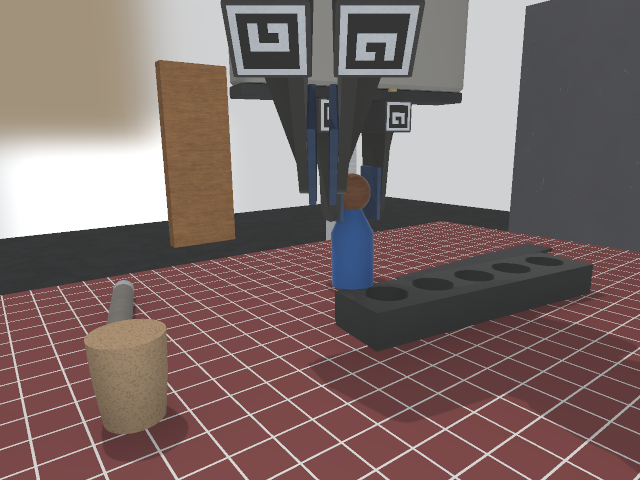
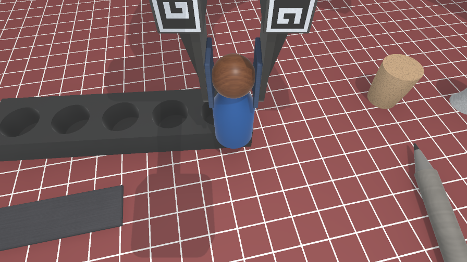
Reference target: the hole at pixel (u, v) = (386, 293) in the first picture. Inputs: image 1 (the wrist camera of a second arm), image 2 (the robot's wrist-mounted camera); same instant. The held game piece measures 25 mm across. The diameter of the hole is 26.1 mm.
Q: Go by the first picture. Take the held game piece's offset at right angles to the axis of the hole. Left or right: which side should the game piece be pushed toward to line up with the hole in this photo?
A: right
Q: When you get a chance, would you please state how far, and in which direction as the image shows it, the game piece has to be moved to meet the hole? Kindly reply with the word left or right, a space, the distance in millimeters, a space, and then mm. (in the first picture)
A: right 20 mm
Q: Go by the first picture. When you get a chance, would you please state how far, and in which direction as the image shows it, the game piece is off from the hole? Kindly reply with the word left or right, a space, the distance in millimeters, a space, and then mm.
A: left 20 mm
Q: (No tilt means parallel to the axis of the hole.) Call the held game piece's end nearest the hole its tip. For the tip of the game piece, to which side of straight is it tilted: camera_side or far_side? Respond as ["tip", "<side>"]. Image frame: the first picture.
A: ["tip", "camera_side"]
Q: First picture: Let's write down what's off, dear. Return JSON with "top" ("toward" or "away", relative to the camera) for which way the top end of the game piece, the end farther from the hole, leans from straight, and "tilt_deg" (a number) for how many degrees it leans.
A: {"top": "away", "tilt_deg": 3}
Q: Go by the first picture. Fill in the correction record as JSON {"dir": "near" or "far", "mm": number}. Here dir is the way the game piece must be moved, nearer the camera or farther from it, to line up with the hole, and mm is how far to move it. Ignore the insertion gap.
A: {"dir": "near", "mm": 12}
